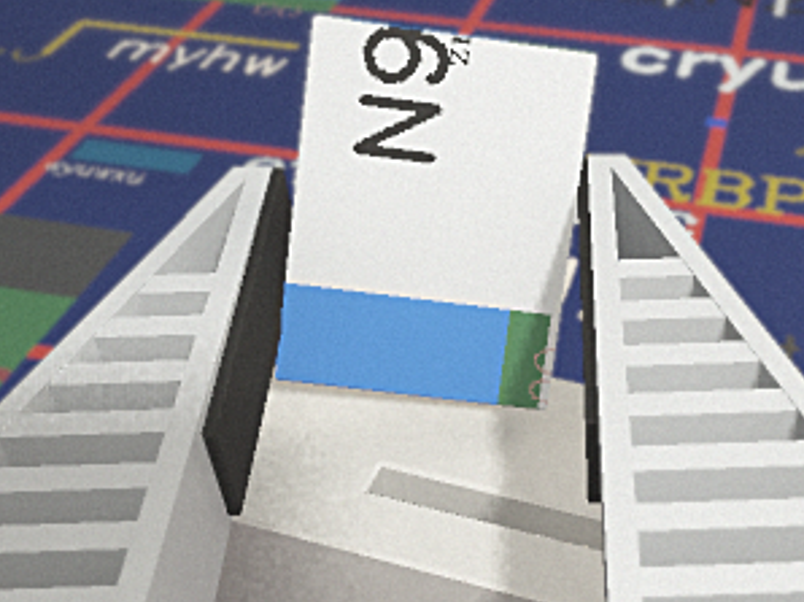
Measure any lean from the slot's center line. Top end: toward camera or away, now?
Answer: away
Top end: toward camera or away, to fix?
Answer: toward
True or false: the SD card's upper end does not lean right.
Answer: false
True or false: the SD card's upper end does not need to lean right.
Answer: true
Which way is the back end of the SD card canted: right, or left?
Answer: It's canted right.
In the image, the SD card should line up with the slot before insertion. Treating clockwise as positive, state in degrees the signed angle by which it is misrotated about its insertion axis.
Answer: -18°
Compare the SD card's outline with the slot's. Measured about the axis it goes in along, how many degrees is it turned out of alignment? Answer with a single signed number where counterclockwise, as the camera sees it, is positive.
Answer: +18 degrees
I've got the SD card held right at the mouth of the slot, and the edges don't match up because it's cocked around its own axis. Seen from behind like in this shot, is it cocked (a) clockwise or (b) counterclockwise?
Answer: b
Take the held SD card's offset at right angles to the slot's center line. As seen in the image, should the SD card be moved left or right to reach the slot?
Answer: Right
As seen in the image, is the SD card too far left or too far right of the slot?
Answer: Too far left
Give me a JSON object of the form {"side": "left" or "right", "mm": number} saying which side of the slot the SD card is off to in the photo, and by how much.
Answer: {"side": "left", "mm": 7.7}
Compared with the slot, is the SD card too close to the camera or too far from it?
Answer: Too far
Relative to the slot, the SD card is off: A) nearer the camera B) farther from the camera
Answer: B
